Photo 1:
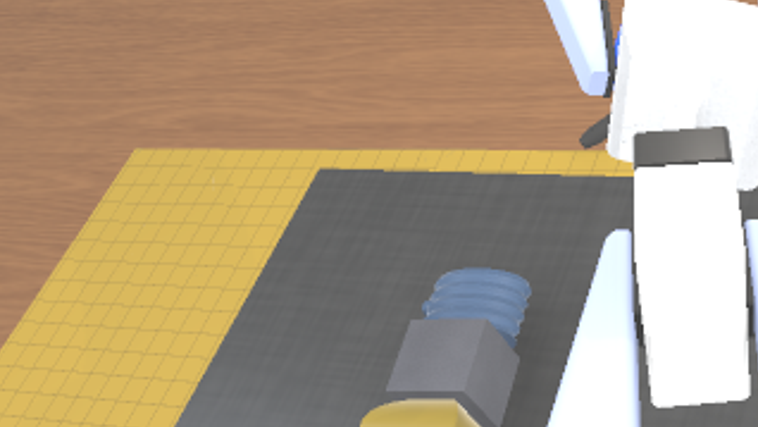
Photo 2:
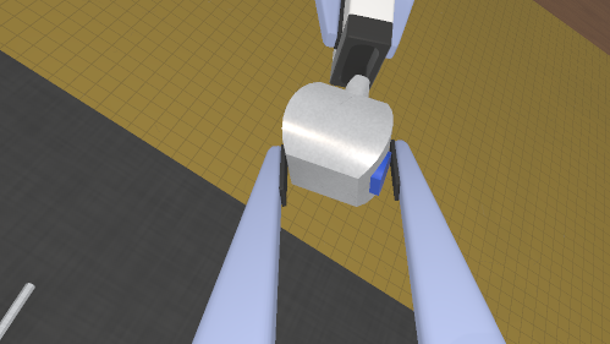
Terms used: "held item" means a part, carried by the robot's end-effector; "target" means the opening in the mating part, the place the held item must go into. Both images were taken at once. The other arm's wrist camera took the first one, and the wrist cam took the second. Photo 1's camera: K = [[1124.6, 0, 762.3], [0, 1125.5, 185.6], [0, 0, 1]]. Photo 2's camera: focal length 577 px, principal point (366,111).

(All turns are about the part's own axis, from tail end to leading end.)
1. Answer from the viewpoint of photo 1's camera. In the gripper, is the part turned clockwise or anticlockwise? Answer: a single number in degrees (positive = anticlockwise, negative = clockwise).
1

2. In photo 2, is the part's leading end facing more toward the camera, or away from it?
Away
